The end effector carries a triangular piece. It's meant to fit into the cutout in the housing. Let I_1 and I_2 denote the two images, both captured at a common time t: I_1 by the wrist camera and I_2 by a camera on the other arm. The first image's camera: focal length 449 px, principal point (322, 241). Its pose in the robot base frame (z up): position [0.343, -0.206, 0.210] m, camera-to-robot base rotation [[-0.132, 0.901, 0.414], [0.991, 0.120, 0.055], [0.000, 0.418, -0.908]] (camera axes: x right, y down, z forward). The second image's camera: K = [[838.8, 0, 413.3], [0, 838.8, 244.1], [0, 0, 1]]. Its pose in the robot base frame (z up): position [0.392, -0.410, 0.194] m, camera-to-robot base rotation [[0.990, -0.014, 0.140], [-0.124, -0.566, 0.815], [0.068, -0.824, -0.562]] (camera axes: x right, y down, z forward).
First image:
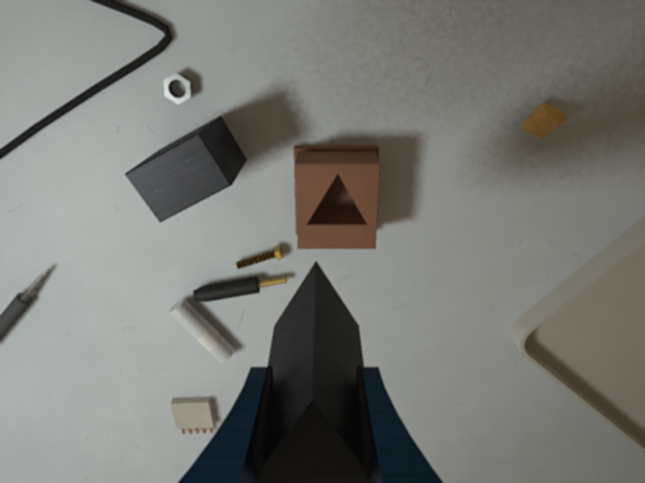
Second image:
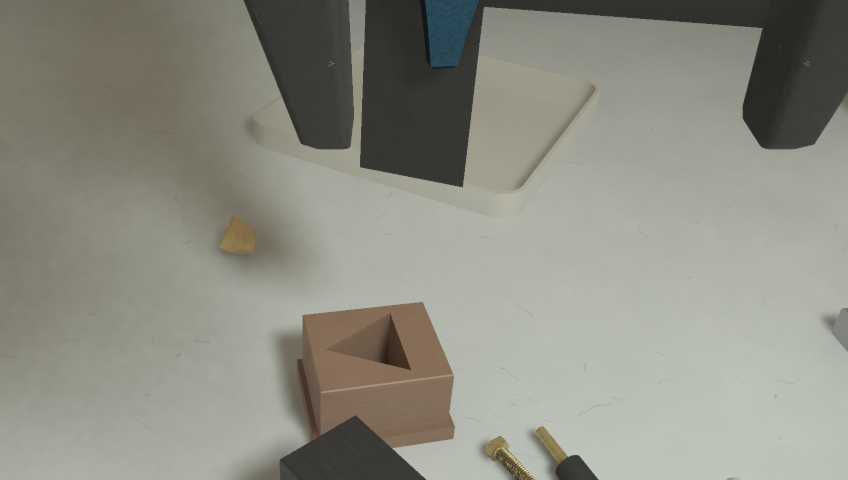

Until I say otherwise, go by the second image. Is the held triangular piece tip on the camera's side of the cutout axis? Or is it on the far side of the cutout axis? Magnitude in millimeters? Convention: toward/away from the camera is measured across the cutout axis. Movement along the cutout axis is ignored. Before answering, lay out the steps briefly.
The second image: tip at (418, 163), cutout at (375, 343)
The first image: tip at (316, 304), cutout at (337, 208)
Let g be the gap along the axis, d the offset away from the second image's camera, and s the offset to the right in the second image
s ≈ 9.9 mm
In the second image it looks 52.9 mm out along the axis: 0.75 g + 0.66 d - 0.01 s = 52.9
In the first image it looks -10.1 mm across the axis (right is positive): 0.93 d - 0.36 s = -10.1
Solving: g = 76.8 mm, d = -7.0 mm
Answer: camera's side, 7.0 mm
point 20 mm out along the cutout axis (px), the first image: (338, 223)
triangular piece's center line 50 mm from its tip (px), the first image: (313, 414)
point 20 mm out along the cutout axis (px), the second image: (378, 298)
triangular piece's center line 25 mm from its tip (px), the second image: (425, 83)
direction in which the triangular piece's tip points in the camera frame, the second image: [-0.07, 0.82, 0.56]
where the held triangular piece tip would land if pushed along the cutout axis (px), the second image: (403, 358)
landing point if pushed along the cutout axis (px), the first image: (318, 222)
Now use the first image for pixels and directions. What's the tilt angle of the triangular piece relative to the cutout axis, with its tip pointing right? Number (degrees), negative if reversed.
0
